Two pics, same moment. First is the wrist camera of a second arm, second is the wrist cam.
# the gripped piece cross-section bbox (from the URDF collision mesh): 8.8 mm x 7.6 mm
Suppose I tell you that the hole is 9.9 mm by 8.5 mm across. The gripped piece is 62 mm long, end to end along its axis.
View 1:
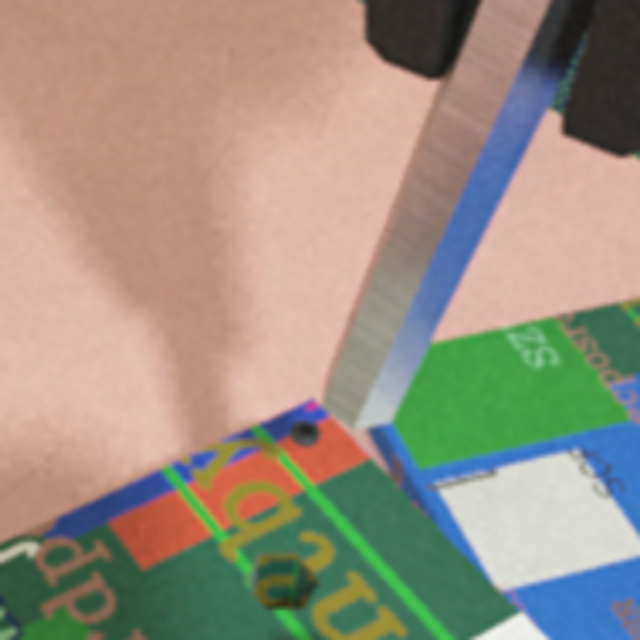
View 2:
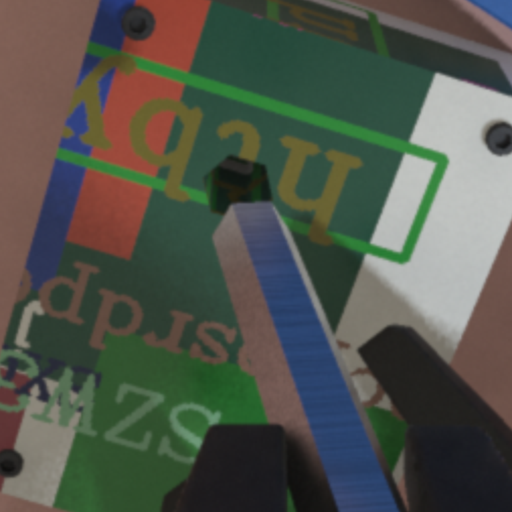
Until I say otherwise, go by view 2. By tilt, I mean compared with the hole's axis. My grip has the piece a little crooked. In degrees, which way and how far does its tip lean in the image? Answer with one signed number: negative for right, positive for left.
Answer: 10°
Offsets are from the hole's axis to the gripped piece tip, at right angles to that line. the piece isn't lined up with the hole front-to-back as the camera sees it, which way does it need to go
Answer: back, away from the camera
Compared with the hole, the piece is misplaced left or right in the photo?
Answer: Right
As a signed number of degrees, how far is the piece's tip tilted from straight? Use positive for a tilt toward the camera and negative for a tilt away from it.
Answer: +3°
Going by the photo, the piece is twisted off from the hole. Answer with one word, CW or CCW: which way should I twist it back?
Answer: CW
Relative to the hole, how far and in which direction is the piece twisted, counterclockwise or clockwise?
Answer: It's twisted 18° counterclockwise.
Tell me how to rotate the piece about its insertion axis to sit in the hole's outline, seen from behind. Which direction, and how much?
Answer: Clockwise, 18 degrees
